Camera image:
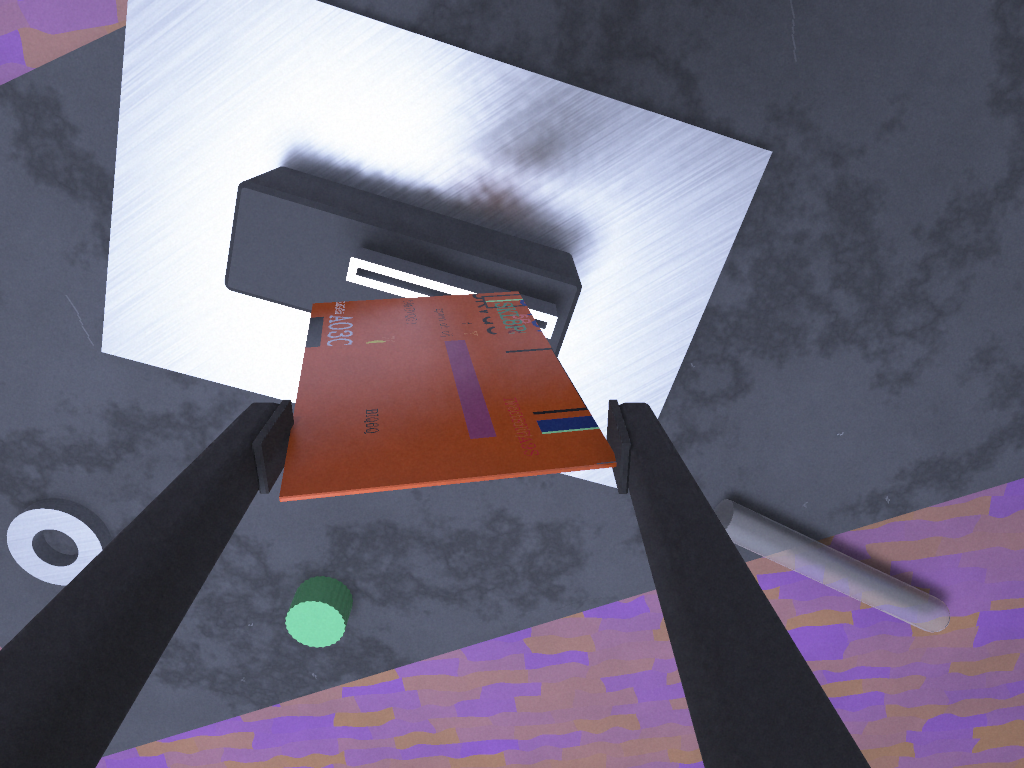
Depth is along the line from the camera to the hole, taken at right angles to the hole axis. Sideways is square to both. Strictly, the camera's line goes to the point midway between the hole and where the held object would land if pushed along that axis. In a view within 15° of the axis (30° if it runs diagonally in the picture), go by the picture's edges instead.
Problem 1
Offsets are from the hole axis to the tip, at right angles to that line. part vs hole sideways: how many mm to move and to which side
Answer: 9.0 mm, right
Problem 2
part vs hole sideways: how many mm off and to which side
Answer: 9.0 mm, left
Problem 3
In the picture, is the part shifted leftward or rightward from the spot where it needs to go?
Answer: It's shifted leftward.
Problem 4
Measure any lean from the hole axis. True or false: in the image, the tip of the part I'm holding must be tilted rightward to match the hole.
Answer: True
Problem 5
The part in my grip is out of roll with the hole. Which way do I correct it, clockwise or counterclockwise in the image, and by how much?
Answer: Clockwise, by 17°.
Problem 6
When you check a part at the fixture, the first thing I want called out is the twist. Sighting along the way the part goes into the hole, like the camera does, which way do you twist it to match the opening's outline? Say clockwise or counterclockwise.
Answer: clockwise
